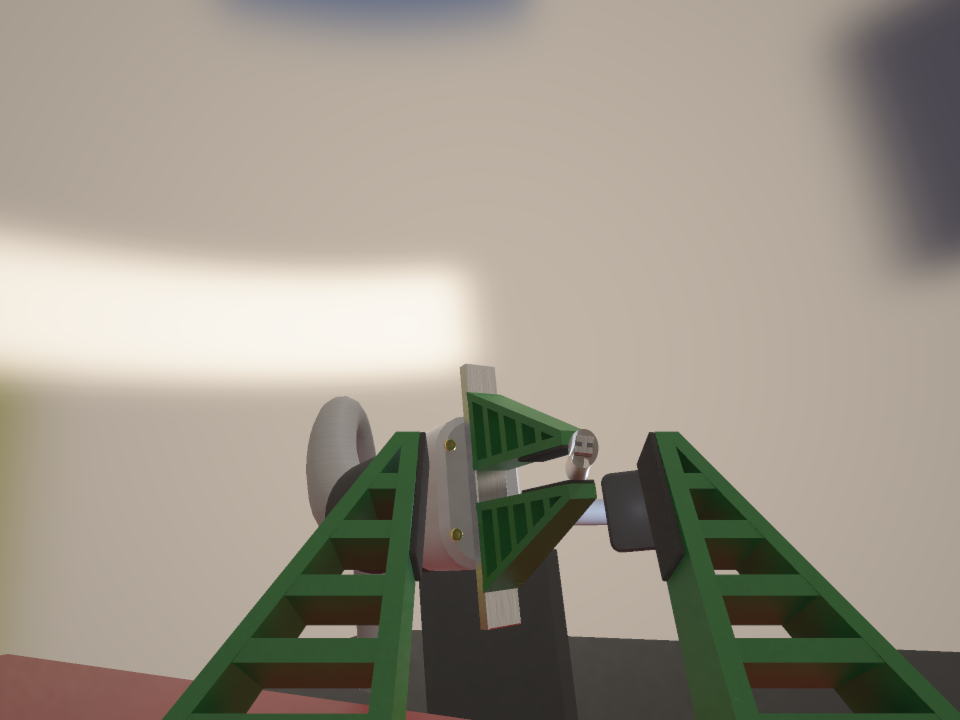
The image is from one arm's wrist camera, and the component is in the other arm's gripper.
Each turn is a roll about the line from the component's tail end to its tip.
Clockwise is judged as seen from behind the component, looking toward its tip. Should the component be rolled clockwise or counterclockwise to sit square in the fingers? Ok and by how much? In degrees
Clockwise, 13°

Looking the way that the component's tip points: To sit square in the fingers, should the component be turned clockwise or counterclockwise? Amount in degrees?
Clockwise, 13°

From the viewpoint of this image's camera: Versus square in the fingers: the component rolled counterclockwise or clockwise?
Clockwise

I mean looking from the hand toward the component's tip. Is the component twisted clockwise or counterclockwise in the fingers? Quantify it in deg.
Counterclockwise, 13°
